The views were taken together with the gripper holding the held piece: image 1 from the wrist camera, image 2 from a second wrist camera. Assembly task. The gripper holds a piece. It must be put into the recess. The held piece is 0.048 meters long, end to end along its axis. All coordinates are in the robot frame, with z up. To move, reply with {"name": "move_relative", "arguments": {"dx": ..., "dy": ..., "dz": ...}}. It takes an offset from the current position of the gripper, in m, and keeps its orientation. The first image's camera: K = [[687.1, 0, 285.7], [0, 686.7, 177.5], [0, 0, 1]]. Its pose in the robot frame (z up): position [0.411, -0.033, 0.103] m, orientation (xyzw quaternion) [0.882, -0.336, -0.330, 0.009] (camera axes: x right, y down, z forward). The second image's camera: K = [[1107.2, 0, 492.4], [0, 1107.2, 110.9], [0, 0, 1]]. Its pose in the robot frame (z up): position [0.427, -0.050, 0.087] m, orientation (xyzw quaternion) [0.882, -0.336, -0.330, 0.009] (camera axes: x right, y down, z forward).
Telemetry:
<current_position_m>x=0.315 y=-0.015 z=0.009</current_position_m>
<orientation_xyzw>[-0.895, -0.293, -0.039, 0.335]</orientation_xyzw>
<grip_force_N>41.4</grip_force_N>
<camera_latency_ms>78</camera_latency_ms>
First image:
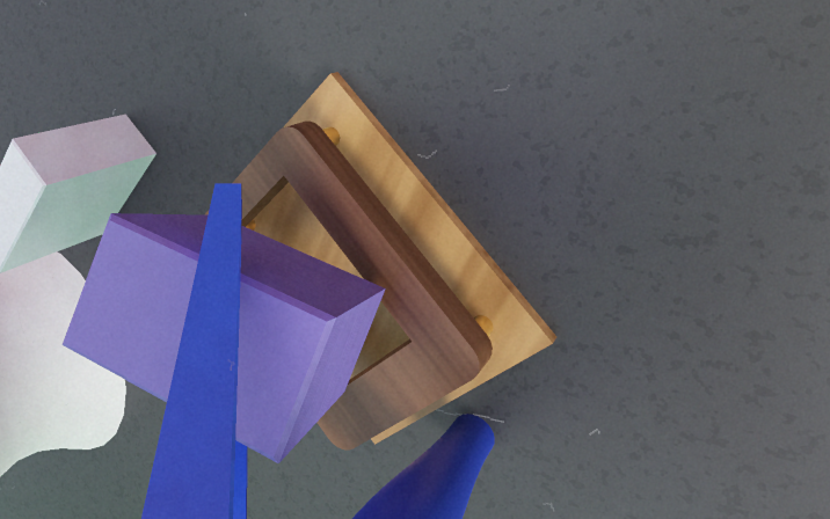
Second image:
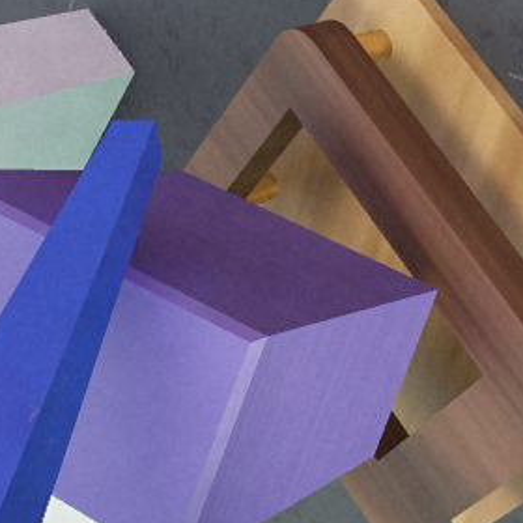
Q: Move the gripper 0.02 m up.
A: {"name": "move_relative", "arguments": {"dx": 0.000, "dy": 0.000, "dz": 0.020}}
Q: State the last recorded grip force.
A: 41.4 N
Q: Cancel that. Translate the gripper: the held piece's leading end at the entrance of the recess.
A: {"name": "move_relative", "arguments": {"dx": 0.000, "dy": -0.001, "dz": -0.010}}
